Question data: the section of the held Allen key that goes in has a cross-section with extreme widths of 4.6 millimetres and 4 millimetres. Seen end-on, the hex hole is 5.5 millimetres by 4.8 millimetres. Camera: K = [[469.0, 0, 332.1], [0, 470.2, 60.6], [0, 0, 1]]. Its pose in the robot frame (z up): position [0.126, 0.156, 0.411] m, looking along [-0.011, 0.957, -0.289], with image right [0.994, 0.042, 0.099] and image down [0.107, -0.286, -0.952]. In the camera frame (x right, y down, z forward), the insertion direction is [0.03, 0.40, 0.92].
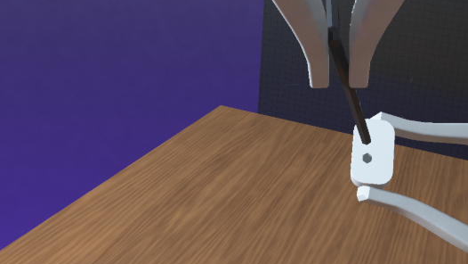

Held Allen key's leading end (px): x=366, y=140
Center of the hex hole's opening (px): x=367, y=158
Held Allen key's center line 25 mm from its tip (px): x=357, y=111
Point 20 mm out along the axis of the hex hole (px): x=369, y=148
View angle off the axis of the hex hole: 12°
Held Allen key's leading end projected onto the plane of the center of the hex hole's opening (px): x=364, y=155
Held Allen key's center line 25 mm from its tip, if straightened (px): x=369, y=125
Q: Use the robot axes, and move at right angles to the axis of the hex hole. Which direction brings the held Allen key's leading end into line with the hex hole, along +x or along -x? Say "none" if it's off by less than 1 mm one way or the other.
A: +x
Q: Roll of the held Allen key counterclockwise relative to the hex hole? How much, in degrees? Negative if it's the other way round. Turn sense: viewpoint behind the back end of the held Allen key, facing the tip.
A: +9
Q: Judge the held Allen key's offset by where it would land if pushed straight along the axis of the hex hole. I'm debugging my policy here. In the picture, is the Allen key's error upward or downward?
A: Upward
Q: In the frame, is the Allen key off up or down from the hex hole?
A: up
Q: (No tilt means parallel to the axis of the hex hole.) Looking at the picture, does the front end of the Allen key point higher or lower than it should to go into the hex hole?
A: lower
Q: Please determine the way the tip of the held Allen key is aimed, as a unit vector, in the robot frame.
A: [0.26, 0.58, -0.77]
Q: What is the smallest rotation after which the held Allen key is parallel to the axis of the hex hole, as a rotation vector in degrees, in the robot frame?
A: [13, 7, 10]
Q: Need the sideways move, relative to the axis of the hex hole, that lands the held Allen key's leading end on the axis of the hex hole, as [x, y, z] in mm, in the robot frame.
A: [1.6, -0.9, -0.9]
